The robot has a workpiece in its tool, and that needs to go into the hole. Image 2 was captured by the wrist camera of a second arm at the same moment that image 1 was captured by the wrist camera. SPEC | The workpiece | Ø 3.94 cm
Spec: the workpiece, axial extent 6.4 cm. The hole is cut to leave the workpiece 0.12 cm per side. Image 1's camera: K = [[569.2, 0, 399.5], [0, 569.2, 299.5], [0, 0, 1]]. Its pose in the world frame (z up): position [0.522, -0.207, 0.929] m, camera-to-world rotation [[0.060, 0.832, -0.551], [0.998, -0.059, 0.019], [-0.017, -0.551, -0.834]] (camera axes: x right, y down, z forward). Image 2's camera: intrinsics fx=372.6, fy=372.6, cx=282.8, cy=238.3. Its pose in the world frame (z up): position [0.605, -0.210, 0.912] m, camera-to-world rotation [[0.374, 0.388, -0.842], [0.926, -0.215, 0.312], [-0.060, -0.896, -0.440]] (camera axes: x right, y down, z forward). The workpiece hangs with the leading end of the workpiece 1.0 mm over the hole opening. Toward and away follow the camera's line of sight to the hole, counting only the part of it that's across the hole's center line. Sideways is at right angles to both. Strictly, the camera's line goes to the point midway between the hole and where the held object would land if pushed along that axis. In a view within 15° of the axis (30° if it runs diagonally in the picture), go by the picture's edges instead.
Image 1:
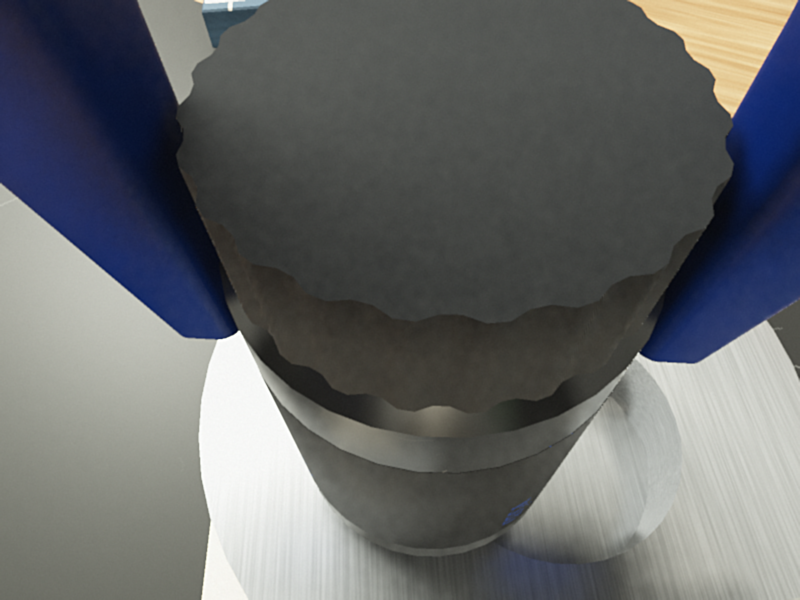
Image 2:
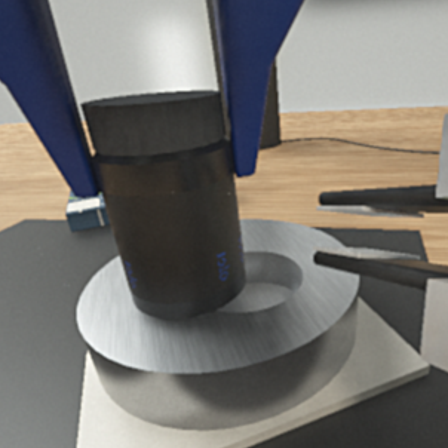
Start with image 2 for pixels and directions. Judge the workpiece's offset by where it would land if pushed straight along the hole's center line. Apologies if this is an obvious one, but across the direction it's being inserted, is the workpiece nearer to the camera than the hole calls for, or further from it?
nearer
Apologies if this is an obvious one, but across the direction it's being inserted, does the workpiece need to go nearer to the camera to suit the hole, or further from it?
further
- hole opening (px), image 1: [550, 426]
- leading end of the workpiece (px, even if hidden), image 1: [427, 428]
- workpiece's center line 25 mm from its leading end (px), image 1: [432, 356]
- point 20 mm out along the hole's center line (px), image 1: [580, 372]
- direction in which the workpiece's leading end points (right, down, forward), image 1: [0.02, 0.55, 0.83]
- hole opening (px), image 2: [247, 277]
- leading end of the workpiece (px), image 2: [191, 288]
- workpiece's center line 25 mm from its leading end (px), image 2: [179, 224]
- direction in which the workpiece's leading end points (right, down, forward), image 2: [0.06, 0.90, 0.44]
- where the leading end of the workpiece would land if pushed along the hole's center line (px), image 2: [192, 290]
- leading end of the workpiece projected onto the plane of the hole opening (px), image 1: [427, 430]
